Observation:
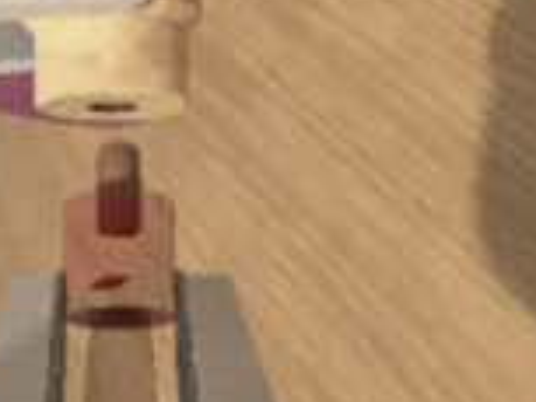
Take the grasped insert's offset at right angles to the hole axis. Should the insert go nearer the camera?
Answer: Yes
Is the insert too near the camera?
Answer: No
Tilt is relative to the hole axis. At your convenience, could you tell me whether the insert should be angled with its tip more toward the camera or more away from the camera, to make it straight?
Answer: Toward
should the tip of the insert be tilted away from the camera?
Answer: no
